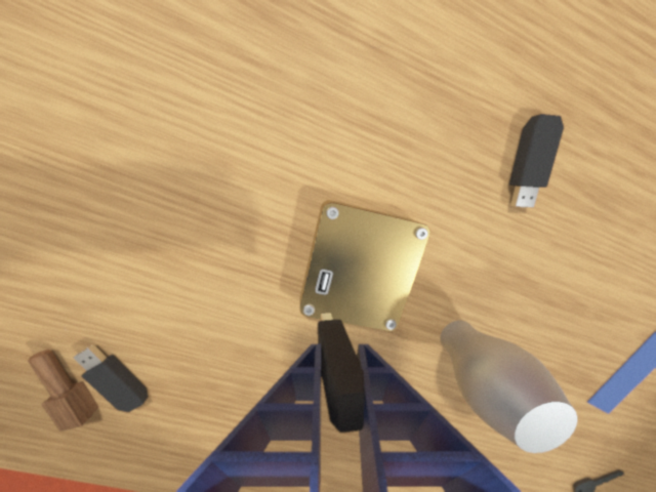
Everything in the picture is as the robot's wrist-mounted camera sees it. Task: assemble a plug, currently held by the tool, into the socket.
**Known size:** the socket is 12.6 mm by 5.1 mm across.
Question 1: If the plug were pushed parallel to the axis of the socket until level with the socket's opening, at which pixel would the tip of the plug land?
[321, 293]
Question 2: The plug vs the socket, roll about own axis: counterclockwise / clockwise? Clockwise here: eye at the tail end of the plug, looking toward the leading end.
counterclockwise
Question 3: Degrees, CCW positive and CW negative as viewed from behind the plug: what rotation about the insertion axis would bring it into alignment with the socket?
-14°
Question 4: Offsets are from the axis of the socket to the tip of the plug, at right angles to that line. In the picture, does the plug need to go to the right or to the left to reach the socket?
It needs to go to the right.
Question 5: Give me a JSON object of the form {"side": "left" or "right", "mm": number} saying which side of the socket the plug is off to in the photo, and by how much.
{"side": "left", "mm": 2.7}
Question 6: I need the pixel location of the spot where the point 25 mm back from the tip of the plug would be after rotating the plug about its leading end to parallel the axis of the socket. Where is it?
[331, 361]
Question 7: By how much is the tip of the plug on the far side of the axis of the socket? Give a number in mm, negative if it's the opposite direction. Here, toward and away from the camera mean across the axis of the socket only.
+7.0
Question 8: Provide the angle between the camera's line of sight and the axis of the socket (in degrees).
23
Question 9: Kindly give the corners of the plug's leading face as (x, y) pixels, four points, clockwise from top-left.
[320, 313], [330, 312], [330, 336], [321, 337]
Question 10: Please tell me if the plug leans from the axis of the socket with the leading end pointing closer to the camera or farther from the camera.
farther
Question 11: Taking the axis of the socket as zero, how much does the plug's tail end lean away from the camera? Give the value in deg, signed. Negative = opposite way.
-3
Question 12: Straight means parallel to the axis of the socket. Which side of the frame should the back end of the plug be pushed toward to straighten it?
Left
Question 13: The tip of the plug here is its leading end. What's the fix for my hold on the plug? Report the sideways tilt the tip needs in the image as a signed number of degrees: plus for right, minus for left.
4°
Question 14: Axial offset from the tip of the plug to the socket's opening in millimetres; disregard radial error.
33.8 mm
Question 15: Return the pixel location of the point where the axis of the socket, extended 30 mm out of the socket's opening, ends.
[328, 306]
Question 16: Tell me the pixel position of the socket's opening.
[324, 282]
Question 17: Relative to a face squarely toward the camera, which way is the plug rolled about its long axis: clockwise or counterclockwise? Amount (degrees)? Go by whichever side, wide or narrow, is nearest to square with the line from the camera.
14 degrees clockwise
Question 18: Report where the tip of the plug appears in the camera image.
[325, 325]
